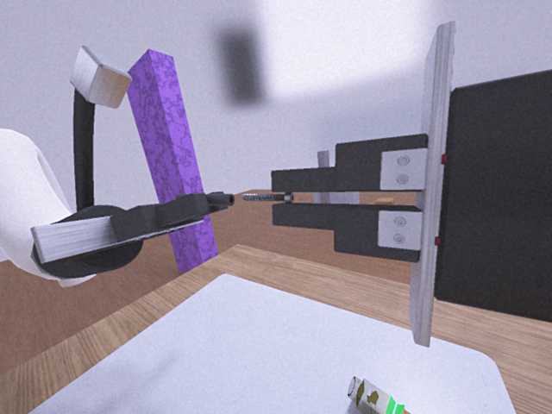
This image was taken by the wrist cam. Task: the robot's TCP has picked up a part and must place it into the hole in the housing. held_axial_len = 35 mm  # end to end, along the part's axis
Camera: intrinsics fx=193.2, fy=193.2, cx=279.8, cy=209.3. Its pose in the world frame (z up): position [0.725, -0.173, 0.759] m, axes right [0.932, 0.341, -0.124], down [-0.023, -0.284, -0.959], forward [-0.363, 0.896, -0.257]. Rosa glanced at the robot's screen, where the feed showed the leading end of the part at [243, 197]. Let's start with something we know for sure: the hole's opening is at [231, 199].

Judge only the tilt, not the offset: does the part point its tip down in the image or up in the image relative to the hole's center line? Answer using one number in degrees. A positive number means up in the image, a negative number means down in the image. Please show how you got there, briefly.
Tip at [243, 197]
30 mm back along its center line: [284, 197]
If it were straight, that would be at [284, 197]
The difference has a component of 0.0 px up in the image
At about 1.55 px/mm, that's 0.0 / 1.55 = 0.0 mm
Its tail end leans asin(0.0 / 30) = 0° that way
Answer: 0

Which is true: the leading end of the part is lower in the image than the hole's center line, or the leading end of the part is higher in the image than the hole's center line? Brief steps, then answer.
Tip at [243, 197], hole at [231, 199]
Gap along the axis ≈ 13.8 mm
Pushed straight in, it lands at [227, 197]
Its miss has a component of 2.2 px up in the image
Scale that way ≈ 1.36 px/mm
Offset = 2.2 / 1.36 = 1.6 mm
Answer: higher

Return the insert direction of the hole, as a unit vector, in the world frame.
[-1.00, 0.00, 0.05]

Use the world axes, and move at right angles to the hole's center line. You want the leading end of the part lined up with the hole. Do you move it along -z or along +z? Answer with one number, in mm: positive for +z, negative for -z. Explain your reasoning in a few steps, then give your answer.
Move down in the image ≈ 1.6 mm, along [-0.05, -0.24, -0.97]
Move farther from the camera ≈ 4.8 mm, along [-0.01, 0.97, -0.23]
z: 1.6 × -0.97 + 4.8 × -0.23 = -2.7 mm
Answer: -2.7

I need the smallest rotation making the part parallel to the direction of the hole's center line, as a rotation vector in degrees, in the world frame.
[0, 0, 0]

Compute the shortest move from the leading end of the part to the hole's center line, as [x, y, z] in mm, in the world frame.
[-0.1, 4.3, -2.7]

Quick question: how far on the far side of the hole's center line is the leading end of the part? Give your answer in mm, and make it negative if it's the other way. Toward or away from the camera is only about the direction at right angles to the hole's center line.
-4.8

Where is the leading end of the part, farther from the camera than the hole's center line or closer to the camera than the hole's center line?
closer
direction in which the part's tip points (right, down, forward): [-0.94, -0.02, 0.35]
